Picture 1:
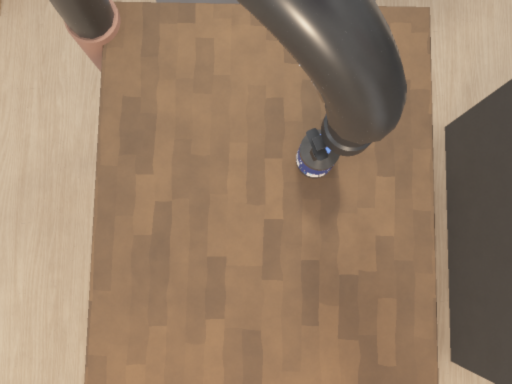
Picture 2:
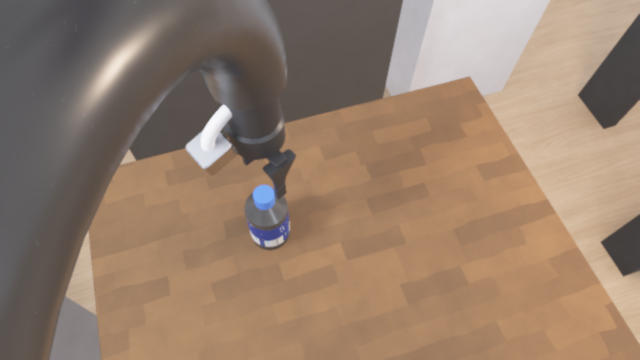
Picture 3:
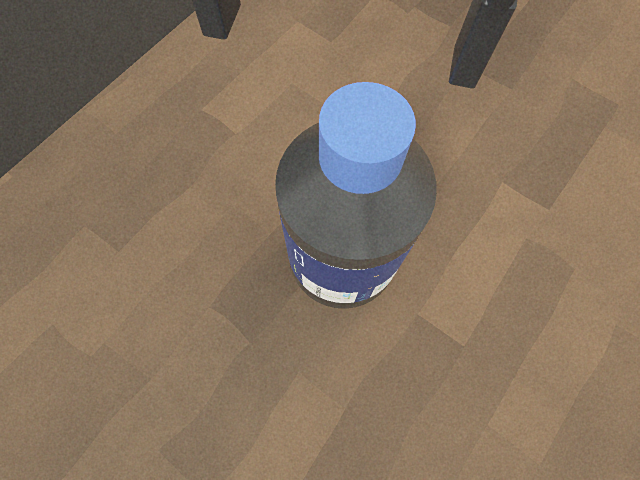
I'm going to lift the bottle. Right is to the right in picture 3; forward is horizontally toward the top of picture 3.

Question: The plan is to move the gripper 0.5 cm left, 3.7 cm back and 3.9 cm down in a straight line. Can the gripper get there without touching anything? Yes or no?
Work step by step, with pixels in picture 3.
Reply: Path of the gripper's tip: (340, 42) to (321, 223)
Height above the table: 14.0 cm to 10.1 cm
Nothing is in the way.
Answer: Yes
